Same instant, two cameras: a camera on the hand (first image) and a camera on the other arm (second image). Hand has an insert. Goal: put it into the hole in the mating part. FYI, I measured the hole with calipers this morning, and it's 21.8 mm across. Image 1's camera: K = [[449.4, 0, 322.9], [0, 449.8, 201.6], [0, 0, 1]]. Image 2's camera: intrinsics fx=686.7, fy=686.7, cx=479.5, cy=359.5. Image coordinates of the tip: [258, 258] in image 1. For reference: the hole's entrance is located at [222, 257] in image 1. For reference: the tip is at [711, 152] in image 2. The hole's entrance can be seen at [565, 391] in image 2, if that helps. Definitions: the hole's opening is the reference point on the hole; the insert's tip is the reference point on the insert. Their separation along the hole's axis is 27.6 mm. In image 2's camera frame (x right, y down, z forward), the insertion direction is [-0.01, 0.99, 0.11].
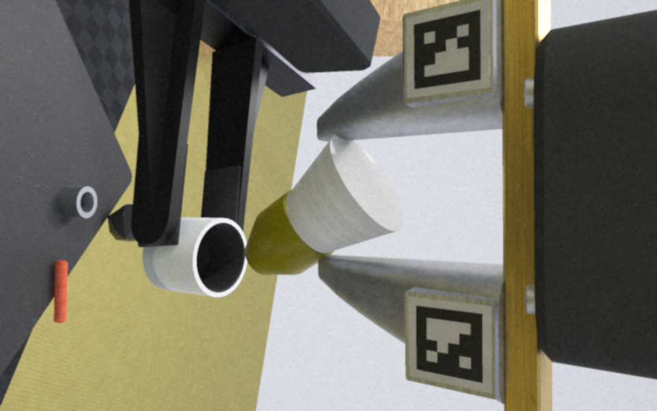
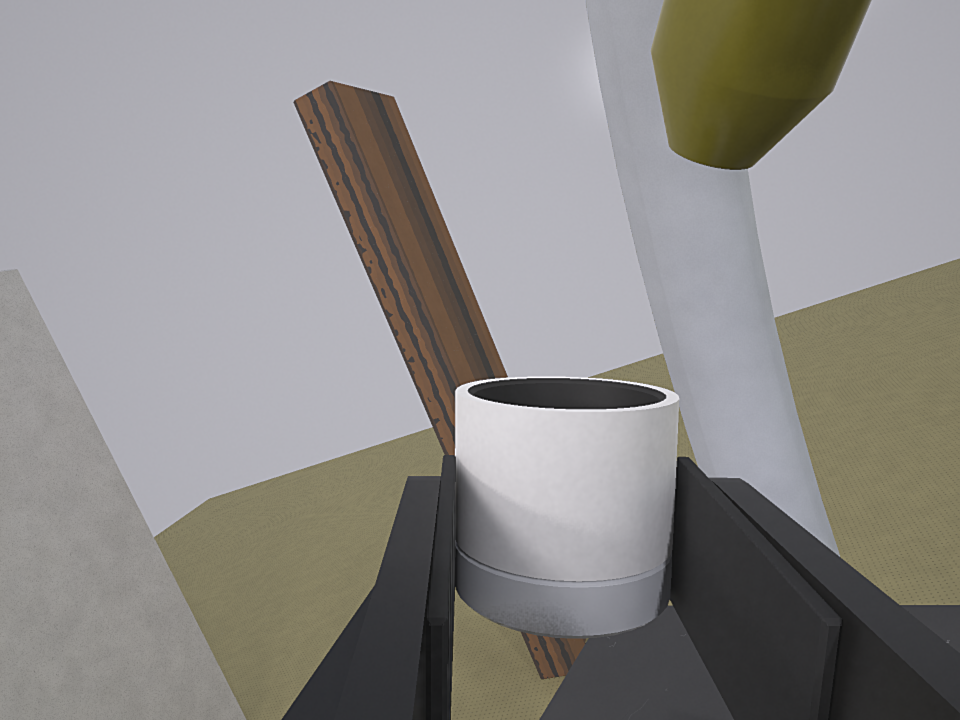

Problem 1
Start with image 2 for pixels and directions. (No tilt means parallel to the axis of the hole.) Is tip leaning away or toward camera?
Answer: away
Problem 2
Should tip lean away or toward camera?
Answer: toward
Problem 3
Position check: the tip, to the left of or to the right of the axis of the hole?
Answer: right
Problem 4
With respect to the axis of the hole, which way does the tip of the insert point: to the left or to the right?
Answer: left
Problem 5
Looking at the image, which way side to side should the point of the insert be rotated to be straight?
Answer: Right
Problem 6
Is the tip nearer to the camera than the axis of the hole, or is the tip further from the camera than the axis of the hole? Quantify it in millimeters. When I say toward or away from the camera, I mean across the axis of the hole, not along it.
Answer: further, 4.1 mm
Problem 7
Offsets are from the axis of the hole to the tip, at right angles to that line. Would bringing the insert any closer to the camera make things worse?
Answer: No
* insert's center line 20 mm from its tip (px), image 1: [312, 220]
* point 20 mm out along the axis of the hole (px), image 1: [271, 261]
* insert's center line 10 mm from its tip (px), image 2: [742, 60]
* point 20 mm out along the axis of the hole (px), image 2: [569, 218]
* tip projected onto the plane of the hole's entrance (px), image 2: [699, 392]
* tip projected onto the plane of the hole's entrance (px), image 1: [185, 253]
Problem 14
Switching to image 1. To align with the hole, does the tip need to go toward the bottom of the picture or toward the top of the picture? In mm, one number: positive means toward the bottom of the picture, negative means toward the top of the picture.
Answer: 0.5
